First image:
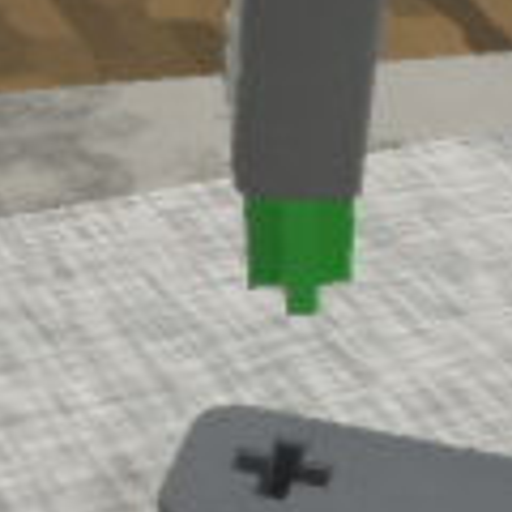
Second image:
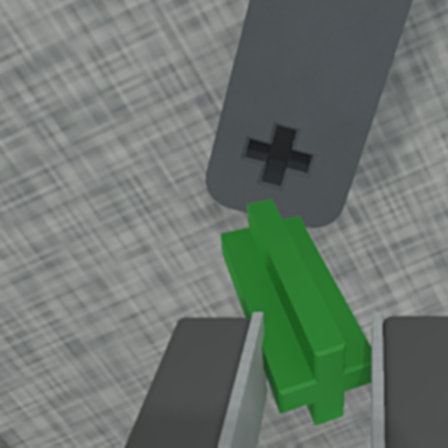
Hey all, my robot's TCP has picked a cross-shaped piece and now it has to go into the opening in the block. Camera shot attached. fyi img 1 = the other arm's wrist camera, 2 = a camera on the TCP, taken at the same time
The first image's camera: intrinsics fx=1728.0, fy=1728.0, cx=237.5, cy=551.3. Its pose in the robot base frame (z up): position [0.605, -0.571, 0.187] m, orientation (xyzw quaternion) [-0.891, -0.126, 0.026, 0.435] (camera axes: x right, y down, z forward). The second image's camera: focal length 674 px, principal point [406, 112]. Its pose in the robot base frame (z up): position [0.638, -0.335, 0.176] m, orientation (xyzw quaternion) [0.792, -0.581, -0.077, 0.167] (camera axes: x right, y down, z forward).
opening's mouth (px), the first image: [280, 466]
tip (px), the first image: [299, 275]
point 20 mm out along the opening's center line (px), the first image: [290, 366]
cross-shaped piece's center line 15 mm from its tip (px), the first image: [298, 211]
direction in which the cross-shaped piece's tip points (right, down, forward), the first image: [0.04, 0.49, 0.87]
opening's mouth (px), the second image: [278, 157]
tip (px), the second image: [260, 232]
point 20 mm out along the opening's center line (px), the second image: [269, 194]
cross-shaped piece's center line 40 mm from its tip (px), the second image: [327, 381]
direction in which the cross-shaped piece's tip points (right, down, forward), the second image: [-0.43, -0.44, 0.79]
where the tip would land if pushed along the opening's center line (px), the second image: [279, 157]
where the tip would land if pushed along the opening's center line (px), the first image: [280, 467]
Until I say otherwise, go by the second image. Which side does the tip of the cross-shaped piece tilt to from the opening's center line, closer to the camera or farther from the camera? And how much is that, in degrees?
closer, 1°
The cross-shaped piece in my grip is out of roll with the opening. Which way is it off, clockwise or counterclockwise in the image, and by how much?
Counterclockwise, by 17°.
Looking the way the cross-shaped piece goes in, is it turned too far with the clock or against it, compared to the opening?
Against it
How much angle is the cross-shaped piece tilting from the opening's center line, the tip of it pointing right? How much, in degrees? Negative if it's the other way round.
-23
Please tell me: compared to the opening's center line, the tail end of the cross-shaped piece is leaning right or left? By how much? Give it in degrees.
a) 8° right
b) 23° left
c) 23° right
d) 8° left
c
